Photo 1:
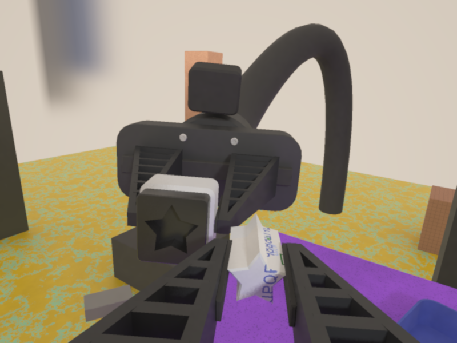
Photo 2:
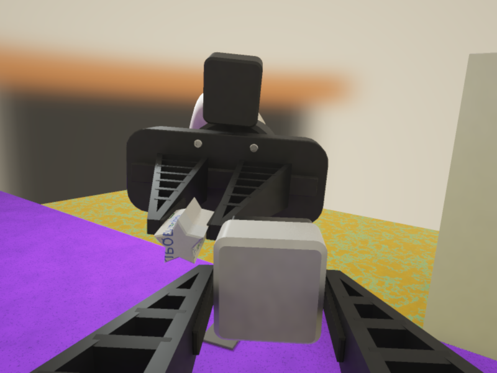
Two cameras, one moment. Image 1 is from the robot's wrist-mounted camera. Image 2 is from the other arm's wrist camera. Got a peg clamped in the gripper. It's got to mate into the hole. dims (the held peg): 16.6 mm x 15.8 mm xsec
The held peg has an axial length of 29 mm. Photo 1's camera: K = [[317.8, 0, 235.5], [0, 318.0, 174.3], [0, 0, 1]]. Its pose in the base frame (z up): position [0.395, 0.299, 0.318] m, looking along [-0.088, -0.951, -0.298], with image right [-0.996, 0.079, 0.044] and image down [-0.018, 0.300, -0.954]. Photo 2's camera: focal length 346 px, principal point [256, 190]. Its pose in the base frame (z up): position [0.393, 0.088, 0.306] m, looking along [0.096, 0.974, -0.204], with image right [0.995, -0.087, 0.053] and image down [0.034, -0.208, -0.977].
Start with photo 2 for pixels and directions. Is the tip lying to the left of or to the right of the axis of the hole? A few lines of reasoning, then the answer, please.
Tip at [178, 244], hole at [269, 256]
Gap along the axis ≈ 1.3 mm
Pushed straight in, it lands at [177, 246]
Its miss has a component of 90.4 px to the left
Scale that way ≈ 3.07 px/mm
Offset = 90.4 / 3.07 = 29.4 mm
Answer: left
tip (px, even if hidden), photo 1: [253, 235]
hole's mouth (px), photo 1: [171, 231]
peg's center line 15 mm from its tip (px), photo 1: [255, 256]
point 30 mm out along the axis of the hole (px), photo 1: [144, 278]
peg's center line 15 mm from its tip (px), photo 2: [188, 228]
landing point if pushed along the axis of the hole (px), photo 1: [253, 233]
